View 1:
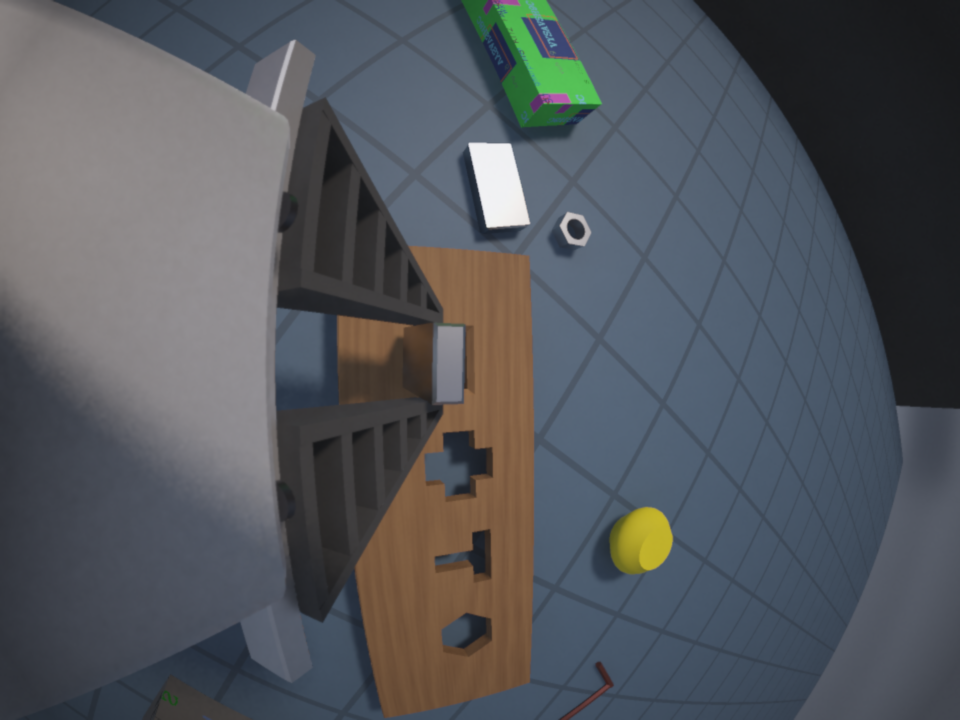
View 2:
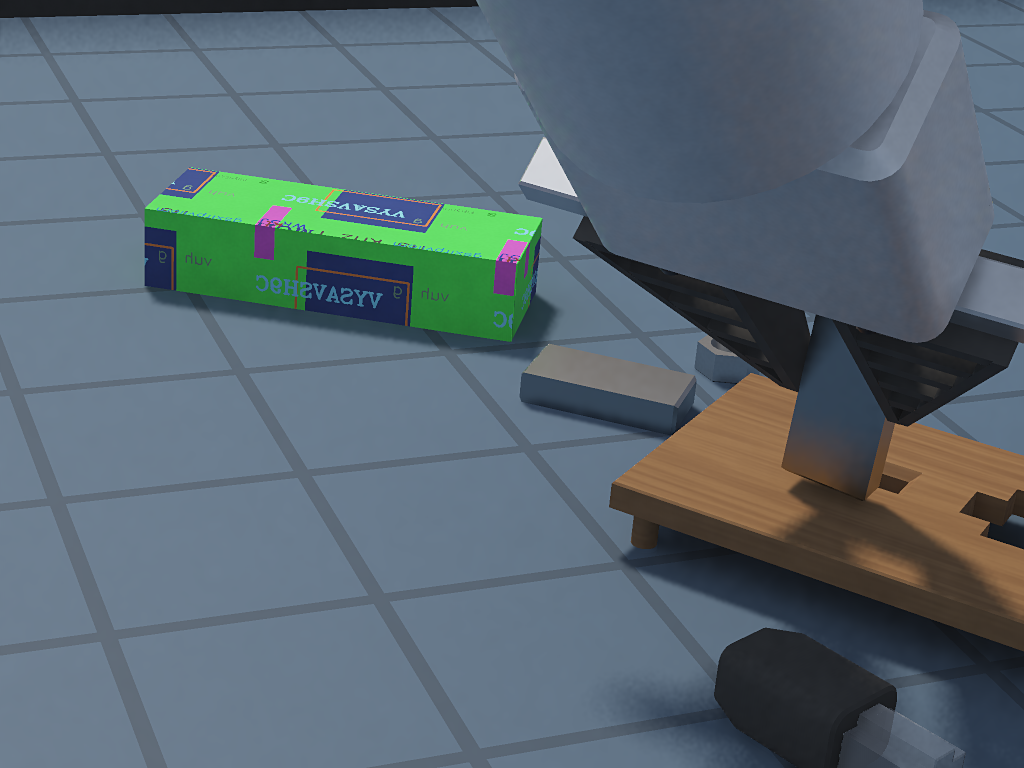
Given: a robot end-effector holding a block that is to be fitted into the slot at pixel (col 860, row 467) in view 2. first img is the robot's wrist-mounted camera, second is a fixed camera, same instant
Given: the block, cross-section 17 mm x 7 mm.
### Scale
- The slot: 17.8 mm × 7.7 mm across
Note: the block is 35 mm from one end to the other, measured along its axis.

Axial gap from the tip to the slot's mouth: 2.6 mm
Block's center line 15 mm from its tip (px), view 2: (846, 409)
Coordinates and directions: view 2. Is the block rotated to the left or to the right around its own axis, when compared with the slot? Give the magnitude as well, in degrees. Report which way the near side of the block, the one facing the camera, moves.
1.3° left
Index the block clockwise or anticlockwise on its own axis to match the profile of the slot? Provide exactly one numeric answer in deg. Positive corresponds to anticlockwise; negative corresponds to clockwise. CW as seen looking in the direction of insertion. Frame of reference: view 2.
+1.3
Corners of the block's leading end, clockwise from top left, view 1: (405, 330), (423, 330), (423, 384), (404, 384)
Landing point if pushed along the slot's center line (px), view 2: (827, 492)
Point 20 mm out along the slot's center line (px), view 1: (481, 359)
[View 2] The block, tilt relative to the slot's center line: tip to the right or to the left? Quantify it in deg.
3.5° left
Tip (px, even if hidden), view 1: (414, 357)
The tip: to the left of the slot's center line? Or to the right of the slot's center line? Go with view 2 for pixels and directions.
Left
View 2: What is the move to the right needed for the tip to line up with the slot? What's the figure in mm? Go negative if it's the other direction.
+5.3
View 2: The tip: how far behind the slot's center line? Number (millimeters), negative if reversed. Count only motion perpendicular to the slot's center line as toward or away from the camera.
-12.9
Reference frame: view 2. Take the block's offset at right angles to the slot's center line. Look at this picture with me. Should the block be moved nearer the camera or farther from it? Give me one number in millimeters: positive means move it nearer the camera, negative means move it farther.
-12.9 mm
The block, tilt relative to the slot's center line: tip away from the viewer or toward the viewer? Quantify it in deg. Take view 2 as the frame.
1.2° away
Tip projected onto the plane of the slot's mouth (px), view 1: (412, 357)
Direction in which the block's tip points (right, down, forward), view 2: [-0.13, 0.88, 0.45]
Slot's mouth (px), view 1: (456, 360)
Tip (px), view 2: (829, 480)
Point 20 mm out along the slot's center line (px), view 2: (876, 373)
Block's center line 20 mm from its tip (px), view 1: (431, 360)
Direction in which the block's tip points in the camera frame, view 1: [-0.38, -0.06, 0.92]
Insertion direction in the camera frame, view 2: [-0.08, 0.90, 0.43]
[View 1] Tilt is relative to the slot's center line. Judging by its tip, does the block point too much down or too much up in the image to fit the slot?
up
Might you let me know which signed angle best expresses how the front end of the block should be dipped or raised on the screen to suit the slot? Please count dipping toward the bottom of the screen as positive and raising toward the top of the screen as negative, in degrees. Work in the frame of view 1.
+3.7°
